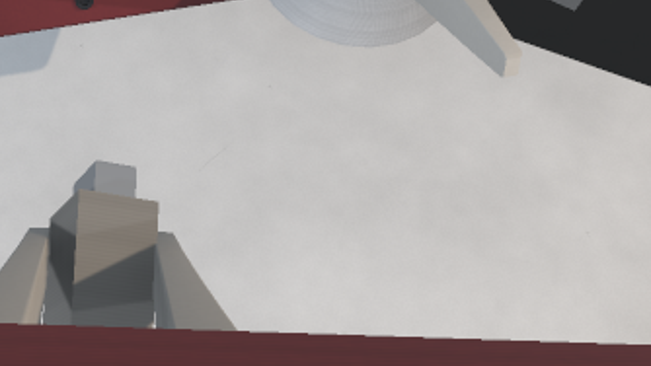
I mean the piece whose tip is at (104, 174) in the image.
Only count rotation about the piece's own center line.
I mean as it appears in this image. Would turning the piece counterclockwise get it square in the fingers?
Yes
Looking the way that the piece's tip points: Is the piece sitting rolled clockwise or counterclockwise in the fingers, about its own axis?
Clockwise
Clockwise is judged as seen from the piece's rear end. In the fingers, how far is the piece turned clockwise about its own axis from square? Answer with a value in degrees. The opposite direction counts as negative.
18
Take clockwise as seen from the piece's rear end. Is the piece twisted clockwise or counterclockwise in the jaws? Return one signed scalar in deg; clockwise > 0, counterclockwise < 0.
18
